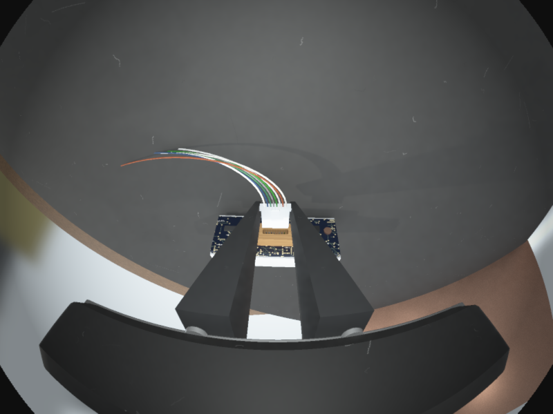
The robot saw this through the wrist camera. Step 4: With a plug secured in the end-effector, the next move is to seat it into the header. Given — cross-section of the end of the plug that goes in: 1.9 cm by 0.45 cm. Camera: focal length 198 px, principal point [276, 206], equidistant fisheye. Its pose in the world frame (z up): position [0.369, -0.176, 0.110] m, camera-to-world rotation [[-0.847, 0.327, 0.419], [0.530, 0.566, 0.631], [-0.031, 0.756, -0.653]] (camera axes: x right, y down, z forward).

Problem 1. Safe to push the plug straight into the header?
Yes. It's lined up and straight, so guide it straight in.
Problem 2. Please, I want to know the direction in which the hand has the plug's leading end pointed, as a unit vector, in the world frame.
[0.53, 0.85, 0.00]
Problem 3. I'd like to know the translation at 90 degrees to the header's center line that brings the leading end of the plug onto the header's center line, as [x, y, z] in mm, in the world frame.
[0.0, 0.0, 0.0]
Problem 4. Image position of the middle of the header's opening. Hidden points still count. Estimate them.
[275, 231]
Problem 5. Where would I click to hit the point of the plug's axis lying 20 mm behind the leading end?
[275, 208]
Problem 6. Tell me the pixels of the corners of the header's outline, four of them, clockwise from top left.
[262, 228], [288, 228], [288, 234], [262, 233]
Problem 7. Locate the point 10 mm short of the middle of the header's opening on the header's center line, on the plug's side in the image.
[275, 223]
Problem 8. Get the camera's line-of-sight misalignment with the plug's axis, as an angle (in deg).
35.2°
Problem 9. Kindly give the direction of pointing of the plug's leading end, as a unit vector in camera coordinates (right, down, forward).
[0.00, 0.65, 0.76]
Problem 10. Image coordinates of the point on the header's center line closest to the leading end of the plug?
[275, 225]
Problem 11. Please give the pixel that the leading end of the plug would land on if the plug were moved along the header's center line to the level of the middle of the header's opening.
[275, 231]
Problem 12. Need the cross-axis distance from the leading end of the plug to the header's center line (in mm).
0.0 mm
